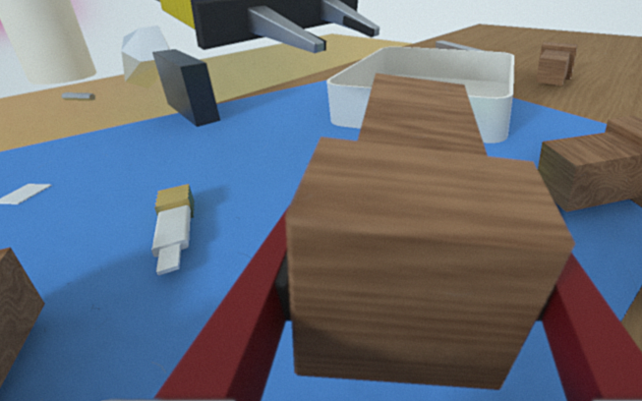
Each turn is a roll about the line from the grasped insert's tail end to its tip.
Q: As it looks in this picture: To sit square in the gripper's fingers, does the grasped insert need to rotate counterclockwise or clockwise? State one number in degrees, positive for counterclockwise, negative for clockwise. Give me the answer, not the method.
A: +7.9

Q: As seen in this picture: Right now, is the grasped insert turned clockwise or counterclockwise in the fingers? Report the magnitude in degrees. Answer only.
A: clockwise, 7.9°

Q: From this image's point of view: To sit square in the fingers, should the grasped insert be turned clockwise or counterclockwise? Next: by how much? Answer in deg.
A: counterclockwise, 7.9°
